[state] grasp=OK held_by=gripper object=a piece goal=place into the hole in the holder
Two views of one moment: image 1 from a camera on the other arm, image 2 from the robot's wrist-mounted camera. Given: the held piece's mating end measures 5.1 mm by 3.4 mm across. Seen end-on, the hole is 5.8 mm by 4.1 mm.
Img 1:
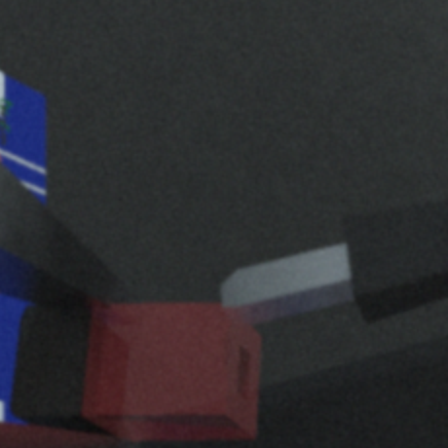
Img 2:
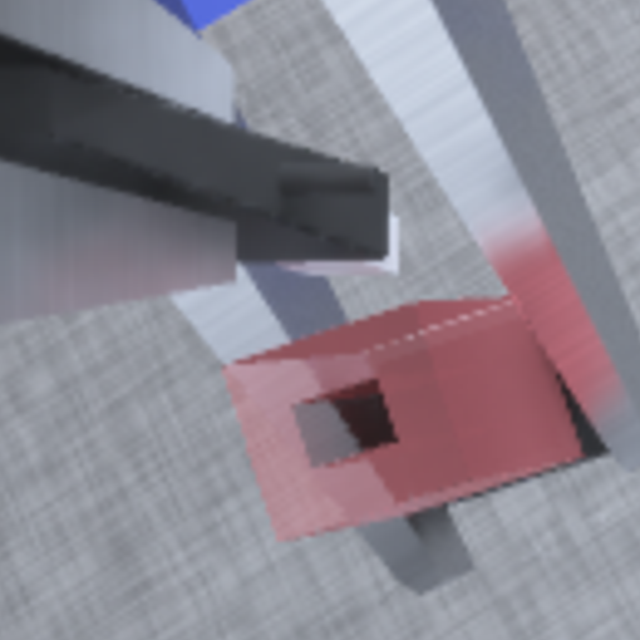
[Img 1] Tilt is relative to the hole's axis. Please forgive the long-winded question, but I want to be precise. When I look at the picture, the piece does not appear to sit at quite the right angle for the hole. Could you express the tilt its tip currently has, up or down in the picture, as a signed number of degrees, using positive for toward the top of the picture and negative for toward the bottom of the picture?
-13.3°

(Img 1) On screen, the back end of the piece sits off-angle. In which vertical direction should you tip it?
Down

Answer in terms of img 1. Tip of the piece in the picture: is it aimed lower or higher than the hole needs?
lower

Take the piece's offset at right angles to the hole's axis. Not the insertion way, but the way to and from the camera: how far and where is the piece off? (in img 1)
7 mm too close to the camera

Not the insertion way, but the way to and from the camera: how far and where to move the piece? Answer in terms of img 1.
7 mm farther from the camera

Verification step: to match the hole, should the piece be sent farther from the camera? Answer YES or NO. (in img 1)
YES

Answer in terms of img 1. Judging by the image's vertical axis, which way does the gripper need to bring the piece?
Down

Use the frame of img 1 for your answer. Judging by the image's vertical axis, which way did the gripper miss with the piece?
Up

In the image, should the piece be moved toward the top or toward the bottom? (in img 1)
Bottom
